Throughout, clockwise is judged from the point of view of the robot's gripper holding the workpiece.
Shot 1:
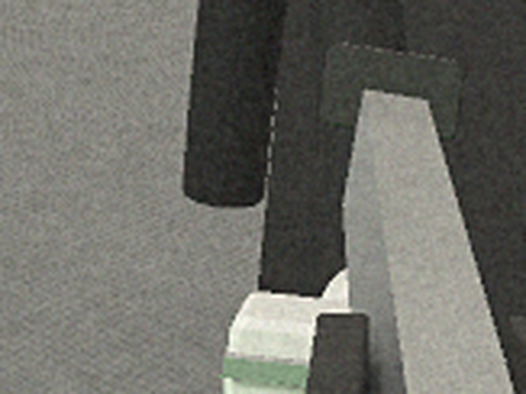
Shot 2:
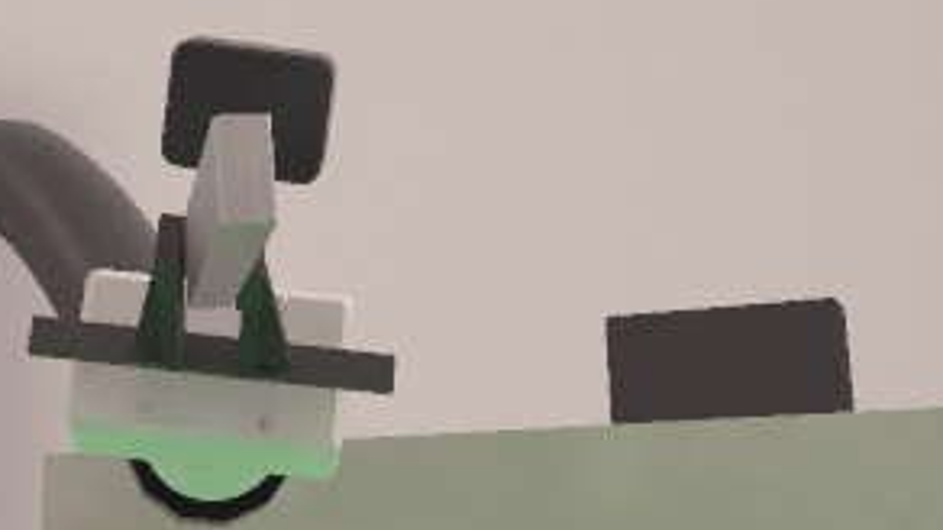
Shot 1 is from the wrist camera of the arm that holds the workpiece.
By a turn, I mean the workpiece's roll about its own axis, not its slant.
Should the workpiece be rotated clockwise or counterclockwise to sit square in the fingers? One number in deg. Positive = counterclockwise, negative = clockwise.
10.0

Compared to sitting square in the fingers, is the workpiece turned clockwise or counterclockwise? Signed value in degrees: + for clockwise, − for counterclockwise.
10.0
